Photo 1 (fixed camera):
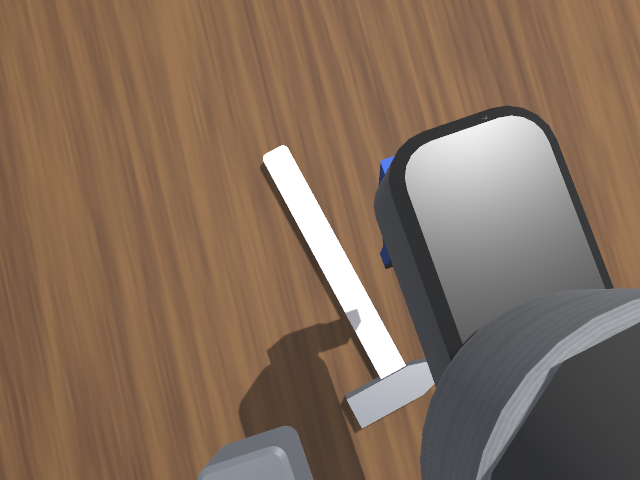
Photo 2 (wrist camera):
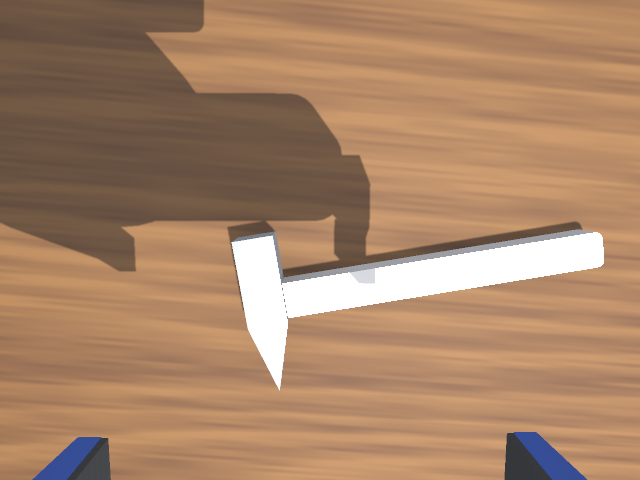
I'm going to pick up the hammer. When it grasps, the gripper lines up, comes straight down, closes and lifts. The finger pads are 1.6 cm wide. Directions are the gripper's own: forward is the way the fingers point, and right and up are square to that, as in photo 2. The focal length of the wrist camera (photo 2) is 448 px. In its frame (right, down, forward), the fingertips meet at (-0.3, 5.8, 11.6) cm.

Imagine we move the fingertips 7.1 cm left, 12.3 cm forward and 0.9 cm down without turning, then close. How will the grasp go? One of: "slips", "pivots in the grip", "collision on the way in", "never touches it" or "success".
collision on the way in
